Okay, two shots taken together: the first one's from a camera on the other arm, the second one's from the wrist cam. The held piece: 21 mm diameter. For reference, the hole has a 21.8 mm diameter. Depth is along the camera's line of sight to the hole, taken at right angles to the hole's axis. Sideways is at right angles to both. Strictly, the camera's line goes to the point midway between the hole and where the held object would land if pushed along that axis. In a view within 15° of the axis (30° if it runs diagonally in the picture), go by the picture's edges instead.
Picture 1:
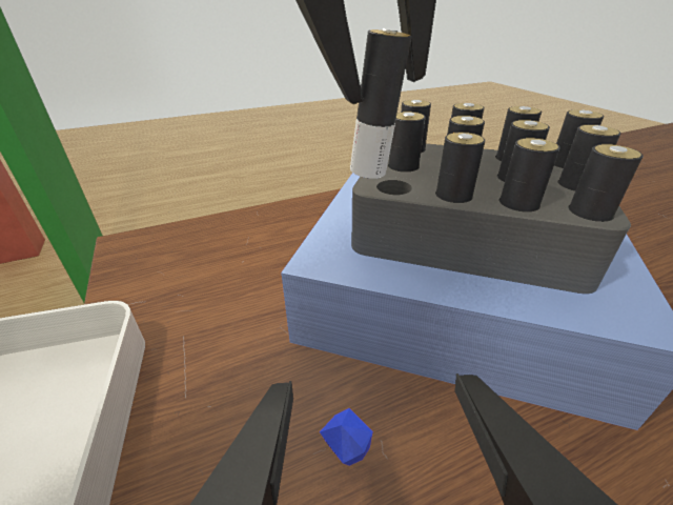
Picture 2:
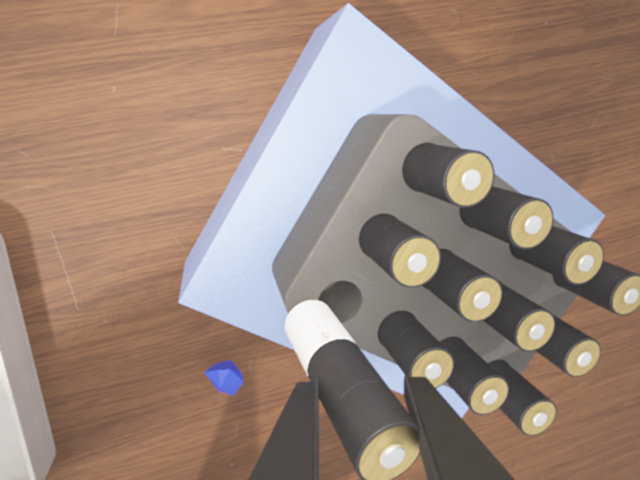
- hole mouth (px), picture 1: [394, 187]
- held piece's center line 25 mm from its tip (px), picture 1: [374, 128]
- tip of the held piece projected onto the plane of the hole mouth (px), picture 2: [302, 308]
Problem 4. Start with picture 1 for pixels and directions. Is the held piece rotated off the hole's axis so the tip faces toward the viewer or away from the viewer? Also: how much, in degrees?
away, 1°
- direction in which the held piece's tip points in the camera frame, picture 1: [-0.10, 0.80, 0.59]
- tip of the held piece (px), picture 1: [367, 170]
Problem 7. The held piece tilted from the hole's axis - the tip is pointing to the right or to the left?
left
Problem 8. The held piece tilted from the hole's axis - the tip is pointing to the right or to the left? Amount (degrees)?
left, 6°
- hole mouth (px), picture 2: [340, 302]
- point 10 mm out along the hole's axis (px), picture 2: [346, 312]
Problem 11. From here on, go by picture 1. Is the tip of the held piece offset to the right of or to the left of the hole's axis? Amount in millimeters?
left, 16.4 mm
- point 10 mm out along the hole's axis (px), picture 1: [395, 171]
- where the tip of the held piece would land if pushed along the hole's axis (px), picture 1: [366, 191]
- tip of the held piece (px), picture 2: [308, 322]
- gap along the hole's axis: 12.9 mm
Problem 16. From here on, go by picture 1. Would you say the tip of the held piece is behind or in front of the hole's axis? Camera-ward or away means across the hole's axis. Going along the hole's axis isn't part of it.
in front
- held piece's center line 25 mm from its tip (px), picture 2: [330, 356]
